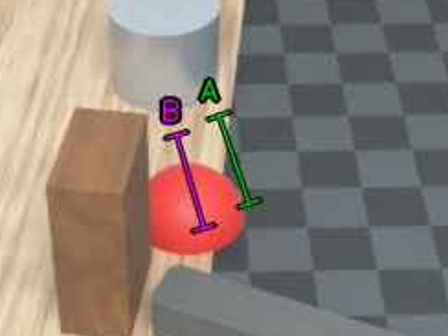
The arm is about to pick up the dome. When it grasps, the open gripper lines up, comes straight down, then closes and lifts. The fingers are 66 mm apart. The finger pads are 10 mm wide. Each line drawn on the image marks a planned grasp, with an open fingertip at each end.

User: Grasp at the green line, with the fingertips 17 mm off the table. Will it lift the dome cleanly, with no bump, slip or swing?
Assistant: No.
